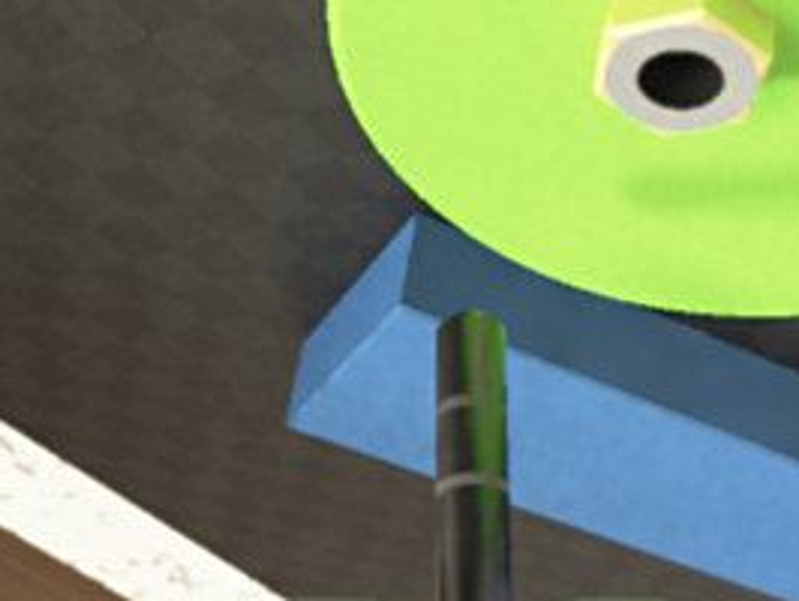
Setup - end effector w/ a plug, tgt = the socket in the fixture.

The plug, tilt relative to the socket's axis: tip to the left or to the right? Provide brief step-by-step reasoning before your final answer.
Tip at [470, 324]
20 mm back along its center line: [473, 526]
If it were straight, that would be at [437, 523]
The difference has a component of 36.5 px to the right
At about 11.72 px/mm, that's 36.5 / 11.72 = 3.1 mm
Its tail end leans asin(3.1 / 20) = 9° that way, so its tip points to the left
=> Left

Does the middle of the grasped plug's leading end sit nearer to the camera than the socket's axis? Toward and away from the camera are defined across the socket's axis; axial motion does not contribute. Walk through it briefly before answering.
Tip at [470, 324], socket at [680, 80]
Gap along the axis ≈ 9.3 mm
Pushed straight in, it lands at [484, 239]
Its miss has a component of 182.0 px further from the camera
Scale that way ≈ 7.43 px/mm
Offset = 182.0 / 7.43 = 24.5 mm
=> No

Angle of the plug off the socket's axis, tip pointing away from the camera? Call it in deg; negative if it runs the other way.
0
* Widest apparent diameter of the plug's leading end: 49 px
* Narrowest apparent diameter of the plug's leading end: 26 px
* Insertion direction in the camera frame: [0.14, -0.91, 0.40]
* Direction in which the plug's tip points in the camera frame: [-0.02, -0.92, 0.40]
